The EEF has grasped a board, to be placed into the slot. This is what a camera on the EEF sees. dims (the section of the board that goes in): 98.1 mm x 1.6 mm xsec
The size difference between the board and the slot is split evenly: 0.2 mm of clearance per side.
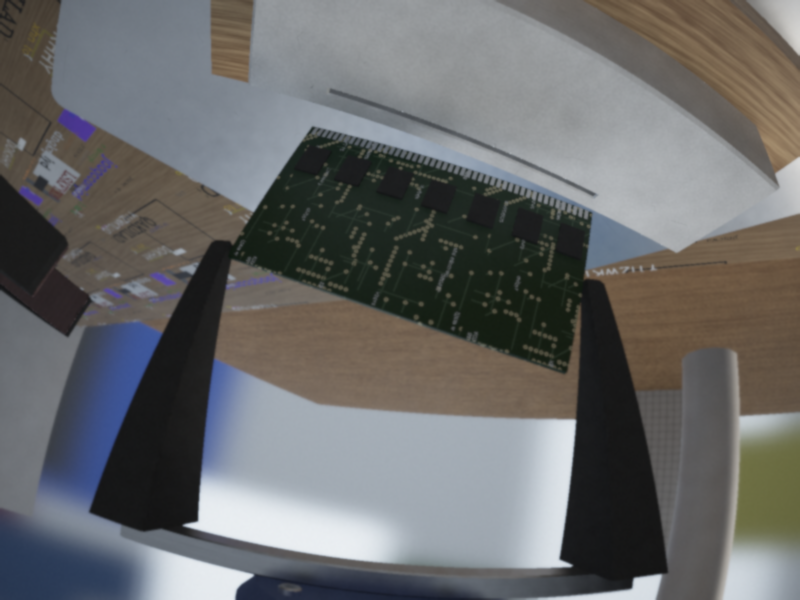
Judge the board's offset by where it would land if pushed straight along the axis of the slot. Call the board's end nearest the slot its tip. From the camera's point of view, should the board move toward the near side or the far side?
Toward the near side.
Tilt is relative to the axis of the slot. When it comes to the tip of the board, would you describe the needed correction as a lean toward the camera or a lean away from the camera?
Toward
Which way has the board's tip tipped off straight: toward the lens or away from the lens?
Away from the lens, by 3°.
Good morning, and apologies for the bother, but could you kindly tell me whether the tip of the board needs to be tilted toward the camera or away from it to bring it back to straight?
Toward
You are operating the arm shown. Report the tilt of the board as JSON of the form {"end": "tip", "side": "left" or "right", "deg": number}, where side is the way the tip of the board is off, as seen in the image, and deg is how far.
{"end": "tip", "side": "right", "deg": 9}
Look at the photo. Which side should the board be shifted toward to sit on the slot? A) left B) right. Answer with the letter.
B
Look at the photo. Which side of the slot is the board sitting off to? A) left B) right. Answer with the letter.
A
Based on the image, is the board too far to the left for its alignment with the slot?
Yes
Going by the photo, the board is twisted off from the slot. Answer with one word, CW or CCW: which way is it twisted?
CCW
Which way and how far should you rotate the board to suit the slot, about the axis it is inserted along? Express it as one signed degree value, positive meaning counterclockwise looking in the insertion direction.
-15°
